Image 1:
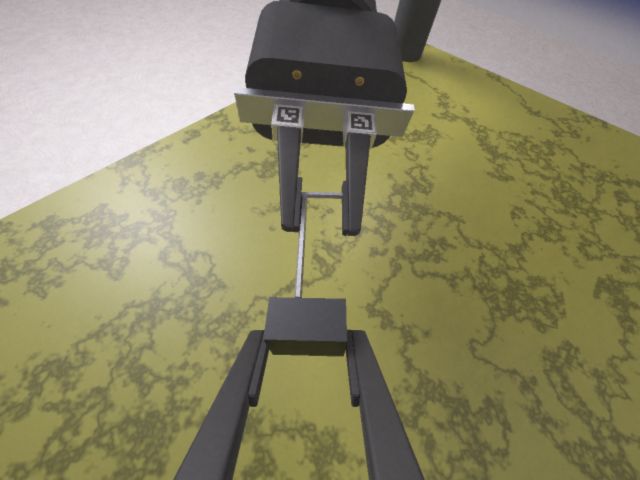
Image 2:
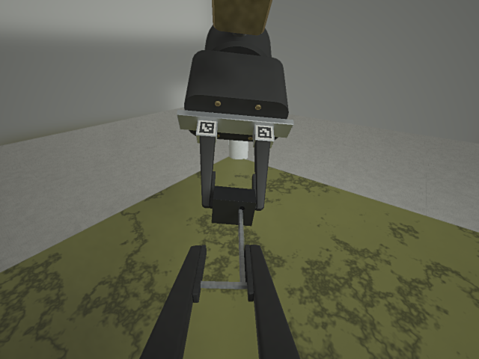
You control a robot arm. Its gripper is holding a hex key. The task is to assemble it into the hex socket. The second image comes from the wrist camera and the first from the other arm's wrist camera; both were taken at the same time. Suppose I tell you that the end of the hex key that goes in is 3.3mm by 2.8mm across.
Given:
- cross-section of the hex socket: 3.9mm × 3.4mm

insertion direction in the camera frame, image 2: [-0.01, -0.54, 0.84]
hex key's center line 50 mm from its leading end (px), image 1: (304, 202)
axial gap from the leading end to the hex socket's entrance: 2.4 mm
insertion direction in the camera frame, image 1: [-0.03, 0.82, -0.58]
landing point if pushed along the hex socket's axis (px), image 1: (297, 303)
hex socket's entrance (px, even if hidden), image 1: (294, 303)
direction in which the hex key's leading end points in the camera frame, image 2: [-0.02, -0.49, 0.87]
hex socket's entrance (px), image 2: (242, 208)

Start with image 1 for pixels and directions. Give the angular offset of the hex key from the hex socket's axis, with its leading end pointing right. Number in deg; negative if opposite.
1
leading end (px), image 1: (297, 298)
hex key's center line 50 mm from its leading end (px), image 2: (243, 275)
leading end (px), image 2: (240, 210)

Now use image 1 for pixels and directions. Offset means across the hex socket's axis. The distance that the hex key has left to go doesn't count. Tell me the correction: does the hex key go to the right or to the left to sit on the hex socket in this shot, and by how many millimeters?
To the left, 1.3 millimeters

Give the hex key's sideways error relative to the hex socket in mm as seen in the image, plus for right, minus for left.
+1.3 mm

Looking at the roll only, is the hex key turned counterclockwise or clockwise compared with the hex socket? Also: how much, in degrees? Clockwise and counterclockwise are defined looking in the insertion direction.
Hard to tell from this view: somewhere between 35 degrees clockwise and 23 degrees counterclockwise. I'd look again from closer, or from another side.

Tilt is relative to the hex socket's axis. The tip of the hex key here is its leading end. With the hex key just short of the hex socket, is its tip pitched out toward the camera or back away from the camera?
Back away from the camera
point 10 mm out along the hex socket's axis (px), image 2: (242, 218)
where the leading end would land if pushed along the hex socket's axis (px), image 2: (240, 208)
